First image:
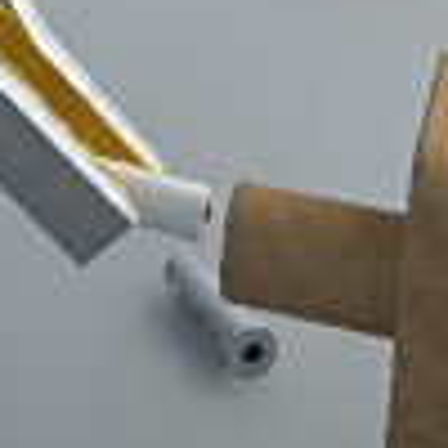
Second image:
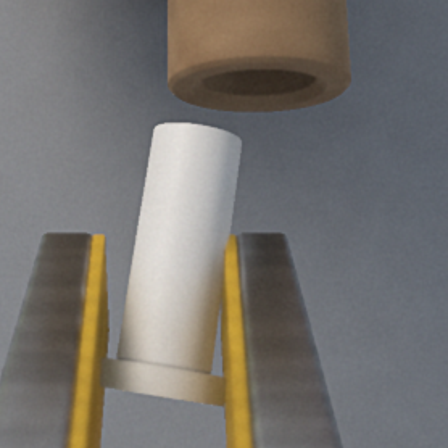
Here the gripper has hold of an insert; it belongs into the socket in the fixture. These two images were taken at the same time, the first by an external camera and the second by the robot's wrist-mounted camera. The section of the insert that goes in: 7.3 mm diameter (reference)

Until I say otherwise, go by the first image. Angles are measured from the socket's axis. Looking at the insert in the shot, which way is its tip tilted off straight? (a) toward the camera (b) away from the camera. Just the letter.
a
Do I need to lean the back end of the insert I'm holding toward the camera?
Yes.
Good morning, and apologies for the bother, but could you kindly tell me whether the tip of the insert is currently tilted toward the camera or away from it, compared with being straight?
Toward
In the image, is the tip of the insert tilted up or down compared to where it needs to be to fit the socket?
down
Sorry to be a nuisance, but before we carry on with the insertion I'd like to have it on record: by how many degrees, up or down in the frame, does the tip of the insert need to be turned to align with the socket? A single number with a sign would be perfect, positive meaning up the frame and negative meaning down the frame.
+3.9°
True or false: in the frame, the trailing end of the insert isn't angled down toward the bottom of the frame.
True
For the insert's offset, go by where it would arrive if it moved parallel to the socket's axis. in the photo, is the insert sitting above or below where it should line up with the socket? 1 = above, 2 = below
1
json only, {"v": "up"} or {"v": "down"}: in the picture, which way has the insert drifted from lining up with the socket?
{"v": "up"}
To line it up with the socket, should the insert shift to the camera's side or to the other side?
the camera's side
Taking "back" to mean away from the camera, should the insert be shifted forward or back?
forward
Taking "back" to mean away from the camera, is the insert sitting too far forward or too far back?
too far back
